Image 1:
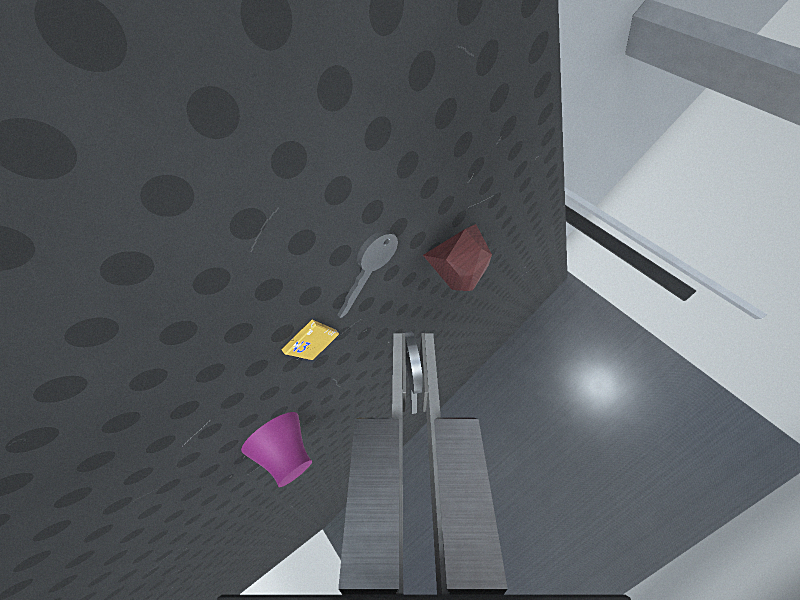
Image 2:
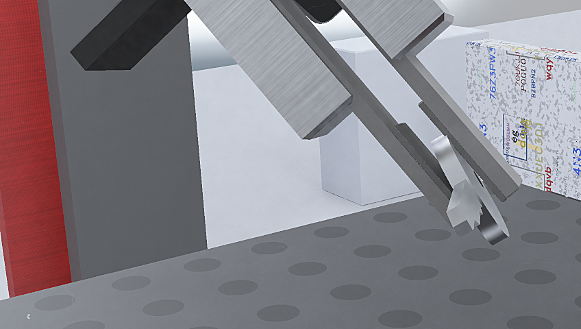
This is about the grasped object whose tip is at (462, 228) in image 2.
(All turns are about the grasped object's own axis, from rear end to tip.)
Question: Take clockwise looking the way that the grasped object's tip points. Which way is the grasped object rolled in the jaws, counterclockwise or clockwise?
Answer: counterclockwise
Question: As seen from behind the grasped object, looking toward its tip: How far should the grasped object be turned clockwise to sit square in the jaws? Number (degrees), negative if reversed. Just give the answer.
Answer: 10
